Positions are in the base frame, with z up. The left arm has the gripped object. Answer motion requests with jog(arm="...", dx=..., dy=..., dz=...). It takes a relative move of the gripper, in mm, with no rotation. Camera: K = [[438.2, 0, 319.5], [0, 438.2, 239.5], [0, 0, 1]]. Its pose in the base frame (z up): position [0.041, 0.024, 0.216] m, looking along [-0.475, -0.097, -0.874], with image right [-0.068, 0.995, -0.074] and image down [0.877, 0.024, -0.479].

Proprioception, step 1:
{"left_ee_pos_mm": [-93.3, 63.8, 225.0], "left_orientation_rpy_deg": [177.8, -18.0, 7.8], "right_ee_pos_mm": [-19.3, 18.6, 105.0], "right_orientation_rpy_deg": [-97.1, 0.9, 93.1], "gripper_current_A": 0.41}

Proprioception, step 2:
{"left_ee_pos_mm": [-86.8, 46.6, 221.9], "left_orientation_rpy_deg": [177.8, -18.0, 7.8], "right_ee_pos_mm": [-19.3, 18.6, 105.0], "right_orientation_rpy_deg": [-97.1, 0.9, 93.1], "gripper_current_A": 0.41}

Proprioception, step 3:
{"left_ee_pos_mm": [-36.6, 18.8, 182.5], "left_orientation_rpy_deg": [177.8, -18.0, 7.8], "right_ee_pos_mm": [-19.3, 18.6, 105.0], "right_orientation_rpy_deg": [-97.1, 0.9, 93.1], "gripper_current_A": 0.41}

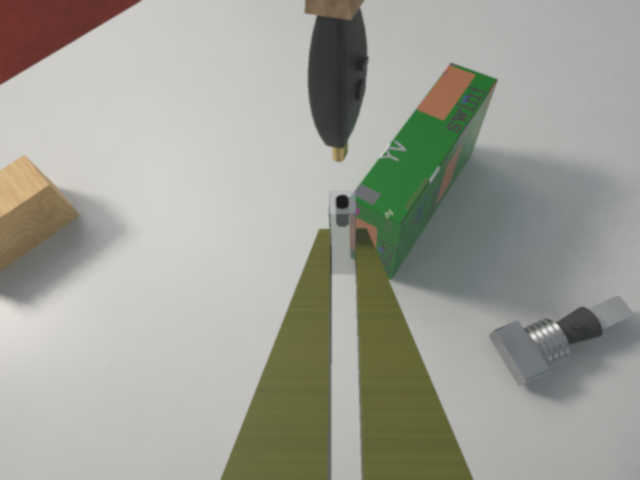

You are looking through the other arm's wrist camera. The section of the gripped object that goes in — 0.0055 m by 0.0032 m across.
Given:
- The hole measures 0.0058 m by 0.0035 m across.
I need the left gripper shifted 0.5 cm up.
jog(arm="left", dx=0.0, dy=0.0, dz=5.0)
